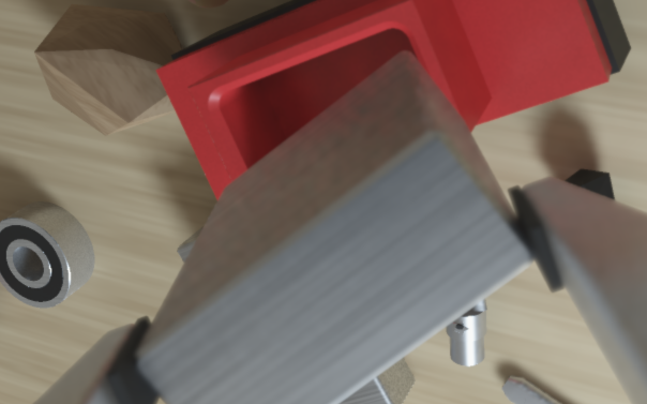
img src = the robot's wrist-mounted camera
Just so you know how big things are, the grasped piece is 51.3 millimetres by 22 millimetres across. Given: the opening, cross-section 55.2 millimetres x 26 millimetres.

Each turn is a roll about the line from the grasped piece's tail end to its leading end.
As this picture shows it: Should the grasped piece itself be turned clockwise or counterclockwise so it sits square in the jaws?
clockwise
